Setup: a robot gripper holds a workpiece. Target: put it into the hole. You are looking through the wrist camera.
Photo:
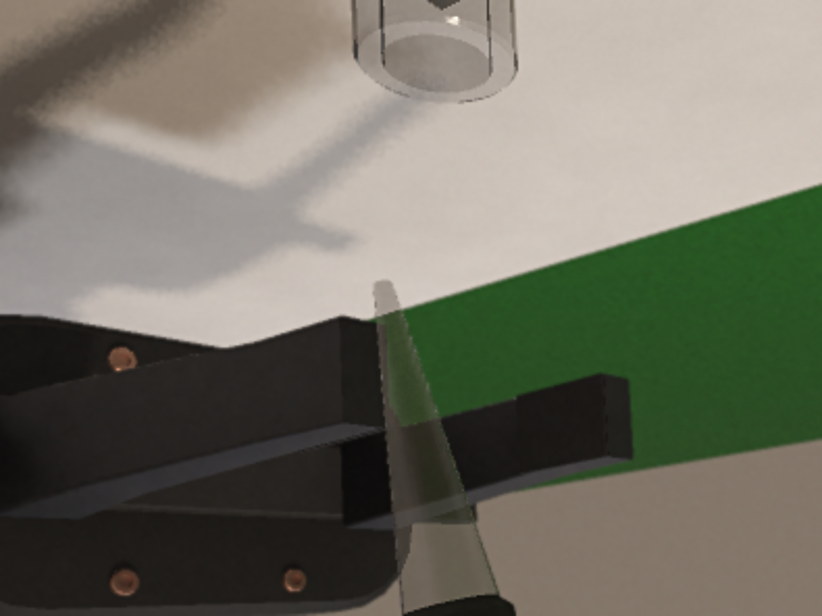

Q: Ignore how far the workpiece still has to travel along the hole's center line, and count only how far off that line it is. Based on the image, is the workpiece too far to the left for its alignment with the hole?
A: Yes

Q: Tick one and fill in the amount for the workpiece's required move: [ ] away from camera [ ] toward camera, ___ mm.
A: Toward camera, 1.7 mm

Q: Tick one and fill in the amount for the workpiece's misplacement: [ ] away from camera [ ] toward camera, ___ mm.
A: Away from camera, 1.7 mm

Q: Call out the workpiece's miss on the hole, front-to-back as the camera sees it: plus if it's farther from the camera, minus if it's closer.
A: +1.7 mm

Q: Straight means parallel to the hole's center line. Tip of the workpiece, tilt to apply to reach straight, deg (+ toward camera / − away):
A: 3.4°

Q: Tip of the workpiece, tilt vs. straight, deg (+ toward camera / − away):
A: -3.4°

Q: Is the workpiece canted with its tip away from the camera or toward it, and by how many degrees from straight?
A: Tip away from the camera, 3.4°

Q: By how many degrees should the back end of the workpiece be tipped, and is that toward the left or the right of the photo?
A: 9.0°, toward the left.
